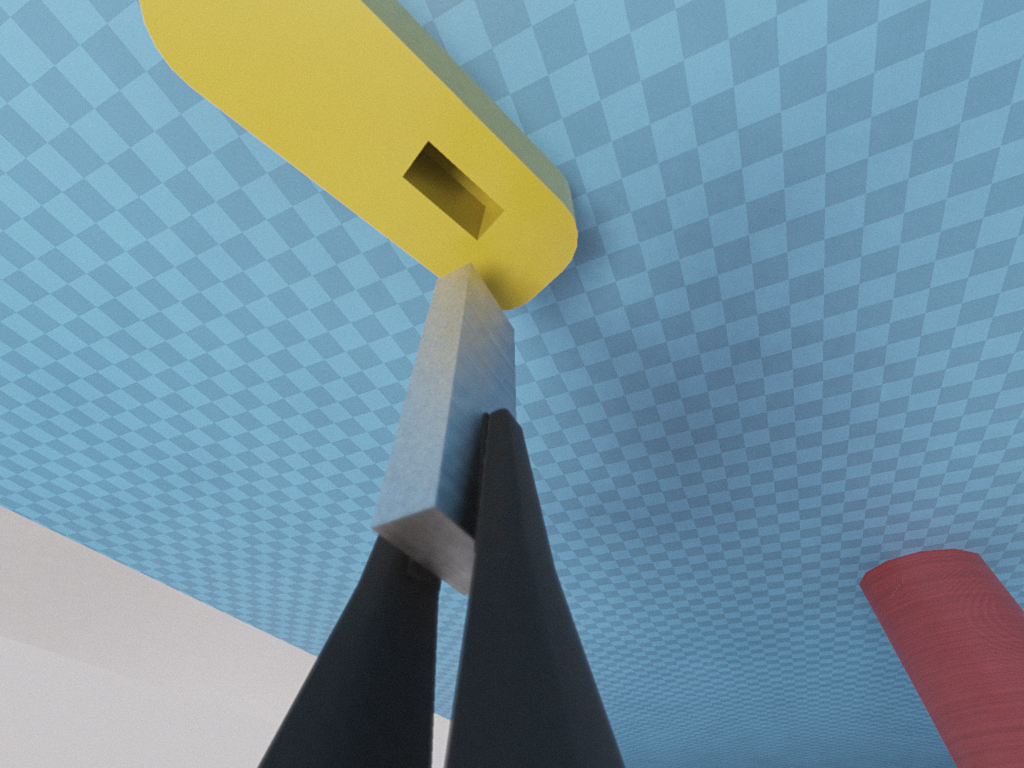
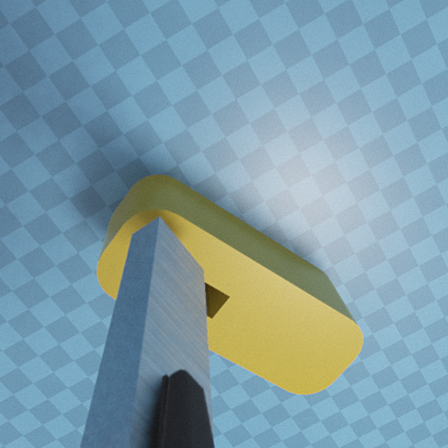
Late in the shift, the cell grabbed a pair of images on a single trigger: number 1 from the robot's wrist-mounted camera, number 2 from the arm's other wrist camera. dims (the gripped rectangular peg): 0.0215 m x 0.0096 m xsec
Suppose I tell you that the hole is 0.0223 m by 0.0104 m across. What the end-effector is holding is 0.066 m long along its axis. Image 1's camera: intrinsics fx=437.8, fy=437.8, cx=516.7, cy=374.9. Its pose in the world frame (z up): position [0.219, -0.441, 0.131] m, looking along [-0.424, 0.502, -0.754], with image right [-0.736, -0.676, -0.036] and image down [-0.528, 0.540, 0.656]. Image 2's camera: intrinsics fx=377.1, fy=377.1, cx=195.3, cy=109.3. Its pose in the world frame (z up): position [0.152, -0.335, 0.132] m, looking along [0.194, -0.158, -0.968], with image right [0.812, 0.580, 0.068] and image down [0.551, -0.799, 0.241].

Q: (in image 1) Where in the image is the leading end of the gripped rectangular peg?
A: [477, 305]
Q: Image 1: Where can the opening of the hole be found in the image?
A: [454, 194]
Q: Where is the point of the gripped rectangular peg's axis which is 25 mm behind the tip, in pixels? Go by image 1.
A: [470, 367]
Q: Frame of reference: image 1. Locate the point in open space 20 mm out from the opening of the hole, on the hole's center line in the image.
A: [440, 228]
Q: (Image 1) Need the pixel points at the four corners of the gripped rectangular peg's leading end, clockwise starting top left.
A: [436, 279], [470, 261], [514, 329], [482, 343]
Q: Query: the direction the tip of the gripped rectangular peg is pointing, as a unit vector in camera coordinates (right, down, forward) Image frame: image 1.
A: [-0.02, -0.64, 0.77]
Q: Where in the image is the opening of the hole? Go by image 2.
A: [194, 292]
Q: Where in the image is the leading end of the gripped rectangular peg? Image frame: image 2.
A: [168, 252]
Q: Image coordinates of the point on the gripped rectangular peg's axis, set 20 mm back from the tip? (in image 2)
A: [164, 306]
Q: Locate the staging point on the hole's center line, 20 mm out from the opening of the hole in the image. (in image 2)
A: [198, 344]
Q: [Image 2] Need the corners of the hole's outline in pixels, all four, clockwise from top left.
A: [175, 265], [230, 296], [212, 318], [156, 288]
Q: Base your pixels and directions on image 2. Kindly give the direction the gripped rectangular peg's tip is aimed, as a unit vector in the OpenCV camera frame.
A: [-0.02, -0.27, 0.96]
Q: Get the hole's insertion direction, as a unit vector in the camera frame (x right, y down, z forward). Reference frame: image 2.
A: [-0.07, -0.24, 0.97]
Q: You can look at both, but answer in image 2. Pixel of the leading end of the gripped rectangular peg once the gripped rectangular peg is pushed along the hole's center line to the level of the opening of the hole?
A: [168, 231]
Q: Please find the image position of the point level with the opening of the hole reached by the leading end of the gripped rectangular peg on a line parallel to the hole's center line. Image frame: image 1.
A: [481, 284]
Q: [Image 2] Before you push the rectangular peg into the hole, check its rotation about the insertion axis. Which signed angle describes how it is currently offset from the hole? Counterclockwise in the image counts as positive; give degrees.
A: -19°
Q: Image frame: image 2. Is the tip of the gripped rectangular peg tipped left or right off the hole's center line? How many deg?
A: 3° right
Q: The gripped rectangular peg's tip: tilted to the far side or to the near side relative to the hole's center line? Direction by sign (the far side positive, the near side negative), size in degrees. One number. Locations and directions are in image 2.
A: -2
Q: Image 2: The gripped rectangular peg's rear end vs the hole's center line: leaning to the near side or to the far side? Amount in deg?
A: 2° to the far side
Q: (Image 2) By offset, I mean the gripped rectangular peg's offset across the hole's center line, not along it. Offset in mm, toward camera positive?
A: 23.1 mm
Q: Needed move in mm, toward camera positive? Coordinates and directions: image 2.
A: -23.1 mm
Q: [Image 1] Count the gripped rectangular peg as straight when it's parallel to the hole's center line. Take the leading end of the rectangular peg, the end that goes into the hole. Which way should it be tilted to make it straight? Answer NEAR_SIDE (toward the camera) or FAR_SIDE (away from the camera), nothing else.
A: NEAR_SIDE
